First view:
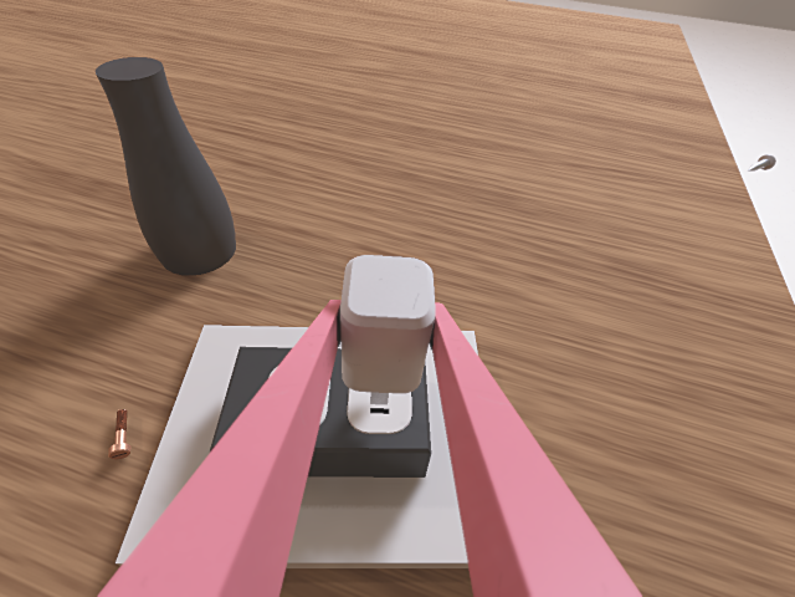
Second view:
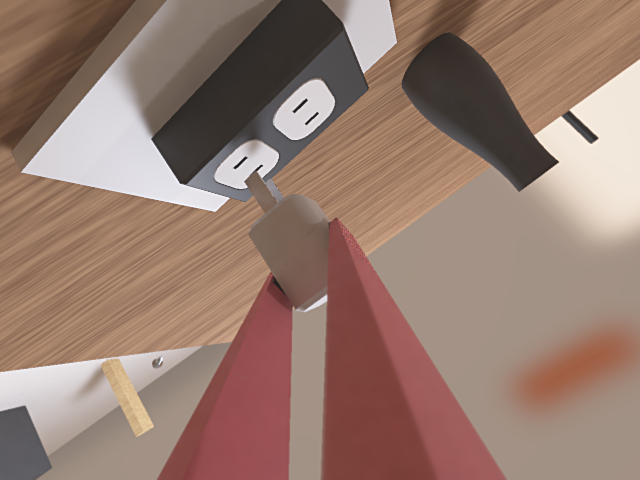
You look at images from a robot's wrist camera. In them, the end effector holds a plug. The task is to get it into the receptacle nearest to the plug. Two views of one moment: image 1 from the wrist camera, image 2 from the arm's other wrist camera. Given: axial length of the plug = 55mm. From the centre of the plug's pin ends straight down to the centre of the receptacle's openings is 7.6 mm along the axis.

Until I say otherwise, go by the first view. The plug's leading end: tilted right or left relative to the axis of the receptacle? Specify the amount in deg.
Left, 1.8 degrees
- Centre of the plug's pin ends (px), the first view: (379, 387)
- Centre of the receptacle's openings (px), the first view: (379, 395)
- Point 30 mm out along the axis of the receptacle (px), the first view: (381, 349)
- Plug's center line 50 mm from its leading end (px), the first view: (388, 295)
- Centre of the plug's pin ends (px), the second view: (258, 179)
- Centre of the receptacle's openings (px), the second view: (248, 166)
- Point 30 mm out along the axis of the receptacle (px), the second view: (289, 223)
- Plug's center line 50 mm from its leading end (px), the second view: (327, 282)
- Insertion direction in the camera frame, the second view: [-0.58, -0.78, 0.23]
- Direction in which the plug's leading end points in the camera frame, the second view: [-0.55, -0.80, 0.22]
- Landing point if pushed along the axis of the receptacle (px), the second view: (247, 165)
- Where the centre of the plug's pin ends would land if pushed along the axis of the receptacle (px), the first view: (379, 398)

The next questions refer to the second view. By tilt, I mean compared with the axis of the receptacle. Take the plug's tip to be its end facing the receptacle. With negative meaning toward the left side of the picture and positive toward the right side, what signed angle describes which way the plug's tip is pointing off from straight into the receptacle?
+1.7°

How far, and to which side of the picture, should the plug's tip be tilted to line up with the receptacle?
1.7° to the left
